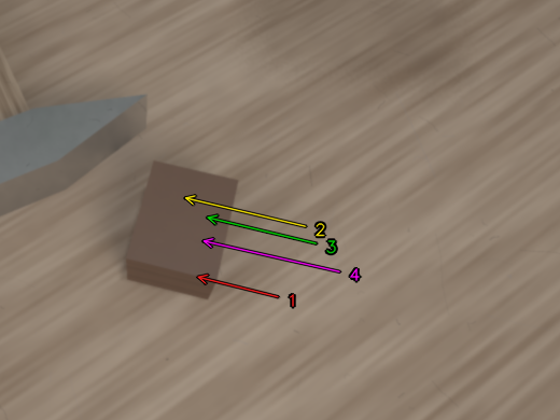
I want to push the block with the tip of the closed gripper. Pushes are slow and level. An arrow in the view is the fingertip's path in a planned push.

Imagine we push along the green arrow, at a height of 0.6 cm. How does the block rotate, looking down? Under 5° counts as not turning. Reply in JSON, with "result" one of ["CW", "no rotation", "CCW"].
{"result": "CCW"}
